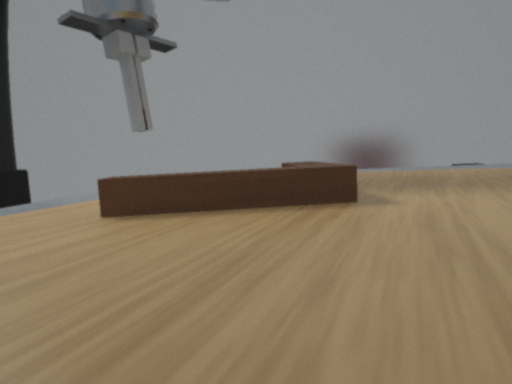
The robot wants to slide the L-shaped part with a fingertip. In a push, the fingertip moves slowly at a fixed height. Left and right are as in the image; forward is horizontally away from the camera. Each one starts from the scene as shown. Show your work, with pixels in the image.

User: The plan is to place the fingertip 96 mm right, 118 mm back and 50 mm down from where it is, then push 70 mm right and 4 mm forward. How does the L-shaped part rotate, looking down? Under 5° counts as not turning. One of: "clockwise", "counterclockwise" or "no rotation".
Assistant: Center of mass: (265, 183)
Path: (230, 183) to (324, 177)
Looking along the push, its line passes 48 mm left of the center of mass.
Pushing on the left turns it clockwise.
Answer: clockwise

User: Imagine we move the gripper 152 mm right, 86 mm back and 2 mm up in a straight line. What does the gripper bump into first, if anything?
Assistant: Path of the gripper's tip: (142, 130) to (298, 112)
Height above the table: 57 mm to 59 mm
Nothing is in the way.
Answer: Nothing

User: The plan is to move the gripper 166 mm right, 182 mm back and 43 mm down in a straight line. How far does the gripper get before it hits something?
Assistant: Path of the gripper's tip: (142, 130) to (345, 173)
Height above the table: 57 mm to 15 mm
After 217 mm, a finger hits the L-shaped part at (294, 165).
Answer: About 217 mm

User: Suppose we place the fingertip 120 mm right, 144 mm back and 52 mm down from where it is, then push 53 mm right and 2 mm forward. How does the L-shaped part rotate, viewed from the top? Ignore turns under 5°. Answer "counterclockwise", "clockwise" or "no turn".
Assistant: Center of mass: (265, 183)
Path: (263, 187) to (343, 183)
Looking along the push, its line passes 21 mm left of the center of mass.
Pushing on the left turns it clockwise.
Answer: clockwise

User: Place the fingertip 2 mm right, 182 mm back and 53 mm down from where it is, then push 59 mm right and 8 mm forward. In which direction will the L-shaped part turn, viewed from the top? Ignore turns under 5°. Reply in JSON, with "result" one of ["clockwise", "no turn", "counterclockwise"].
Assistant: Center of mass: (265, 183)
Path: (58, 205) to (164, 199)
Looking along the push, its line passes 2 mm right of the center of mass.
That leaves almost no lever to turn it.
Answer: {"result": "no turn"}
